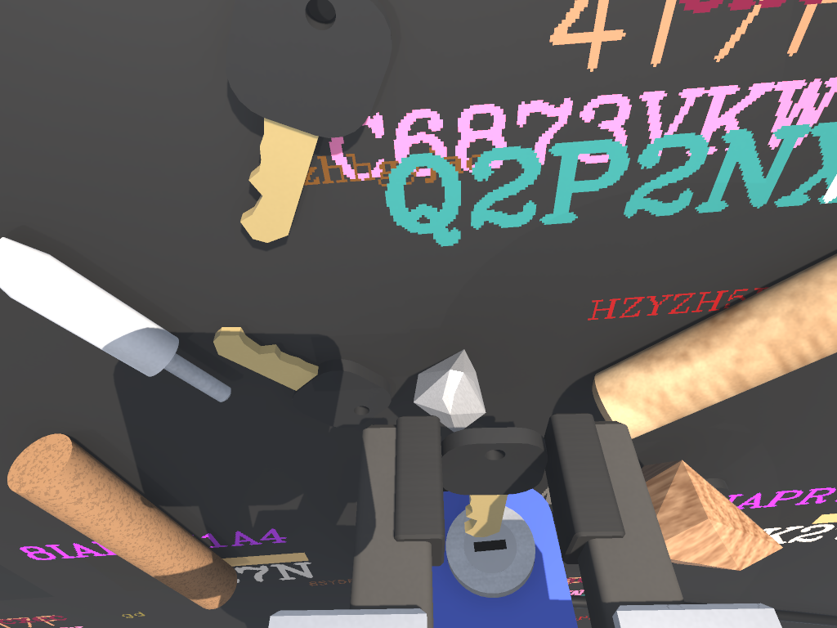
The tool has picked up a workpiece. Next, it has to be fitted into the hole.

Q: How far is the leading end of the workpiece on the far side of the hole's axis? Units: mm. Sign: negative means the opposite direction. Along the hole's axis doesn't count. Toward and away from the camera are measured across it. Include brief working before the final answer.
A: Tip at (480, 532), hole at (490, 545)
Gap along the axis ≈ 19.9 mm
Pushed straight in, it lands at (482, 561)
Its miss has a component of 15.3 px toward the camera
Scale that way ≈ 3.7 px/mm
Offset = 15.3 / 3.7 = 4.1 mm
Answer: -4.1
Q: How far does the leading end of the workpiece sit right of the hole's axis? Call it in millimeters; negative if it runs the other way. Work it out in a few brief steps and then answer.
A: Tip at (480, 532), hole at (490, 545)
Gap along the axis ≈ 19.9 mm
Pushed straight in, it lands at (482, 561)
Its miss has a component of 8.8 px left
Scale that way ≈ 3.61 px/mm
Offset = 8.8 / 3.61 = 2.4 mm
Answer: -2.4
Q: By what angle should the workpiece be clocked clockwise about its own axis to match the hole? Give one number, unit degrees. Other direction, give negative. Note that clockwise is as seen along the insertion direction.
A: -2
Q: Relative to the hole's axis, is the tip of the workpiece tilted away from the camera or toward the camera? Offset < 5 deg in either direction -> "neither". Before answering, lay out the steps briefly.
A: Tip at (480, 532)
30 mm back along its center line: (489, 473)
If it were straight, that would be at (476, 475)
The difference has a component of 1.7 px away from the camera
At about 4.42 px/mm, that's 1.7 / 4.42 = 0.4 mm
Its rear end leans asin(0.4 / 30) = 1° that way, so its tip points toward the camera
Answer: neither
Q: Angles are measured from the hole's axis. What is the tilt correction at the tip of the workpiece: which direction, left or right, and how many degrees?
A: Right, 5°
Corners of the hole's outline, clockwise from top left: (473, 542), (505, 539), (506, 549), (474, 552)
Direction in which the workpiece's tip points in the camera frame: [0.01, 0.70, 0.72]
